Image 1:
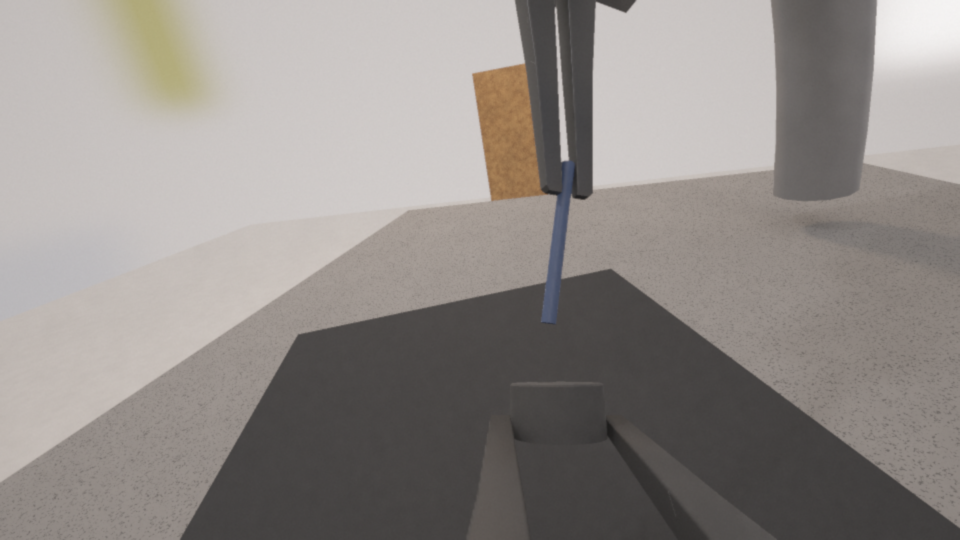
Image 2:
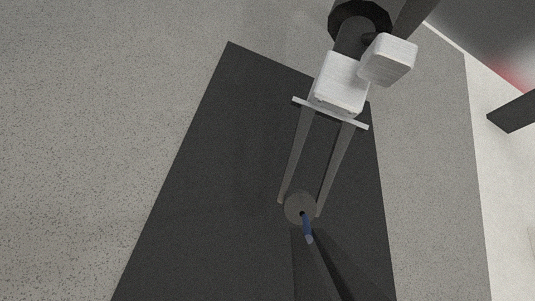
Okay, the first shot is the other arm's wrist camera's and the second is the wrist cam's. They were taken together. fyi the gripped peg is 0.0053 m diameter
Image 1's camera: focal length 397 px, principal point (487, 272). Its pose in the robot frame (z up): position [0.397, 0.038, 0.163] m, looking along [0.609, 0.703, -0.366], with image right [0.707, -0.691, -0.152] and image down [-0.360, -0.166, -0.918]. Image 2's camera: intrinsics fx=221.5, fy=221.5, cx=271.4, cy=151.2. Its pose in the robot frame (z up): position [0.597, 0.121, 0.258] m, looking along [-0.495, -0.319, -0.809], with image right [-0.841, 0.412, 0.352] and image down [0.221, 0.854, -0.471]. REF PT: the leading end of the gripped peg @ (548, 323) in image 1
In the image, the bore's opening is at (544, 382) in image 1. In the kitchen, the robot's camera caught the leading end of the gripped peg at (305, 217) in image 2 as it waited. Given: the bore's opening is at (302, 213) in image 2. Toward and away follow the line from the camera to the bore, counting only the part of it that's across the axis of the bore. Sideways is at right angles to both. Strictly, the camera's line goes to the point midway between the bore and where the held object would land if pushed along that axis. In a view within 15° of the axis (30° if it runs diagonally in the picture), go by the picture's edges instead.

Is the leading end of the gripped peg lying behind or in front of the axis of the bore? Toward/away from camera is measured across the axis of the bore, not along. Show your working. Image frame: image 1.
Image 1: tip at (548, 323), bore at (544, 382)
Image 2: tip at (305, 217), bore at (302, 213)
Let g be the gap along the axis, d the offset away from image 1's camera, and s the offset to the right in image 1
s ≈ 2.3 mm
In image 1 it looks 20.5 mm out along the axis: 1.0 g + 0.03 d = 20.5
In image 2 it looks 1.0 mm across the axis (right is positive): -0.83 d - 0.55 s = 1.0
Solving: g = 20.6 mm, d = -2.7 mm
So: in front
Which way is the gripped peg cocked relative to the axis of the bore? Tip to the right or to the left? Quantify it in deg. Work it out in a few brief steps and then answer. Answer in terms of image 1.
Tip at (548, 323)
50 mm back along its center line: (564, 192)
If it were straight, that would be at (542, 193)
The difference has a component of 21.6 px to the right
At about 2.64 px/mm, that's 21.6 / 2.64 = 8.2 mm
Its tail end leans asin(8.2 / 50) = 9° that way, so its tip points to the left
So: 9° left
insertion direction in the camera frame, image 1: [0.01, 0.97, -0.24]
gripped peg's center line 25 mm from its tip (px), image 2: (306, 223)
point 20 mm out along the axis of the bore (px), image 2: (305, 220)
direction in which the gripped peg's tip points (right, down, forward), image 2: [0.12, 0.09, 0.99]
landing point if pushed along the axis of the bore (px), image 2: (301, 210)
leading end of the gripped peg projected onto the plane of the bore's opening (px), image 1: (551, 383)
